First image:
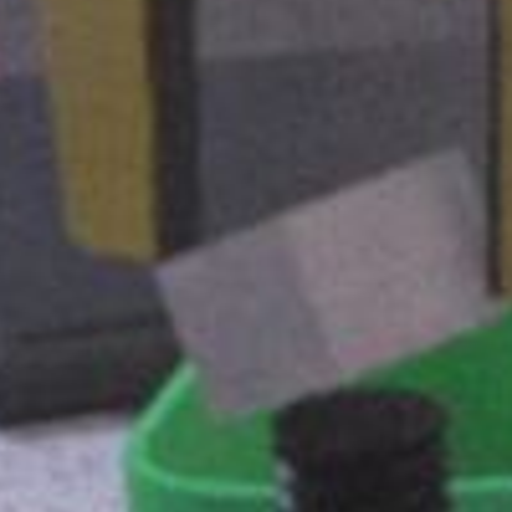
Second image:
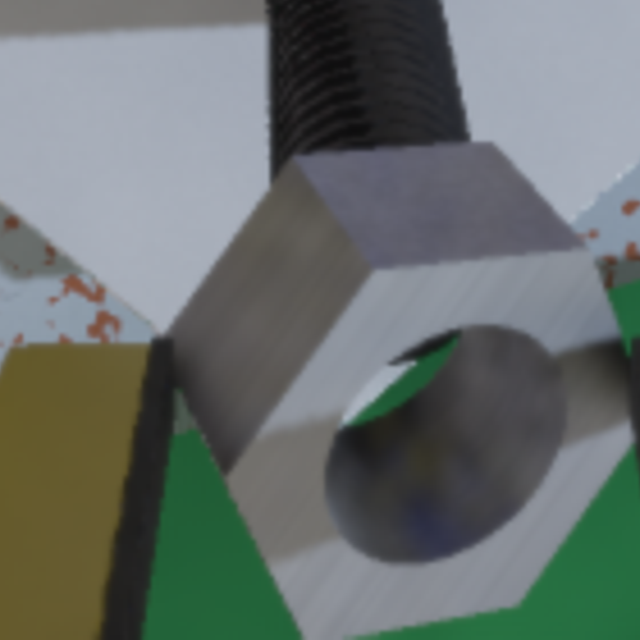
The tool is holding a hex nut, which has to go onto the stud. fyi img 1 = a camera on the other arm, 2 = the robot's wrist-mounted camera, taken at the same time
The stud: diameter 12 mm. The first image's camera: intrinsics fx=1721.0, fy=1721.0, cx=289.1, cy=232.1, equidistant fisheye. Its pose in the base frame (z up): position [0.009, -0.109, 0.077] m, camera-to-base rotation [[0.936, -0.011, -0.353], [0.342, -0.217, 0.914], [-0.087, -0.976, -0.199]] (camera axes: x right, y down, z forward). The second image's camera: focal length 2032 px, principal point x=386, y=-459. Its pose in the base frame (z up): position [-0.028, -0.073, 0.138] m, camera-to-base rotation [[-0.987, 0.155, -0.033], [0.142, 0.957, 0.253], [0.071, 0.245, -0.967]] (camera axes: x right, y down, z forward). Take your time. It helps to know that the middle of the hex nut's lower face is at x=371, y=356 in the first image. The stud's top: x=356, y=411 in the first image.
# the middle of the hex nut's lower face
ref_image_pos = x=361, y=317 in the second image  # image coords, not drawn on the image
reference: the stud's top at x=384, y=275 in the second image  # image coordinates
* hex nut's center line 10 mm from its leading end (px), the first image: x=312, y=208
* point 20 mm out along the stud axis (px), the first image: x=331, y=101
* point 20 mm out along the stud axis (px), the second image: x=417, y=551
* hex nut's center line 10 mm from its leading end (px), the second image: x=447, y=443
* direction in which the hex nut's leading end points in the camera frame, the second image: [-0.41, -0.25, 0.88]
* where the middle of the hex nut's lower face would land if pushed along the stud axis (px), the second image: x=357, y=272
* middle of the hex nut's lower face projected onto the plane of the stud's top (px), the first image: x=375, y=413

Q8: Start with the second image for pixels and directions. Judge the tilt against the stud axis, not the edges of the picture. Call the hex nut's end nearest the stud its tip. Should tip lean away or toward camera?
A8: away

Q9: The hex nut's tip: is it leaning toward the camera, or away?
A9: toward

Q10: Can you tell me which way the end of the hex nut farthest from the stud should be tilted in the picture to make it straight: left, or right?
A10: Left

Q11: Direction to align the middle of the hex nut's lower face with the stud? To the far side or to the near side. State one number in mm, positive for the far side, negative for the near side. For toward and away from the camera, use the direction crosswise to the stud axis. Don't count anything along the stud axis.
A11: 0

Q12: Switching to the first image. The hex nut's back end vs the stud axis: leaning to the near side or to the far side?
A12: far side

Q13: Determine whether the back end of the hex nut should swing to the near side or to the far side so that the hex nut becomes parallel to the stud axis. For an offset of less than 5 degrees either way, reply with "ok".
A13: near side

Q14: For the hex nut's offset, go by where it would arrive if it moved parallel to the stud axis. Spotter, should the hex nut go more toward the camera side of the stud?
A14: No

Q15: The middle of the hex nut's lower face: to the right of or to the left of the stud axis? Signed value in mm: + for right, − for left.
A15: +1
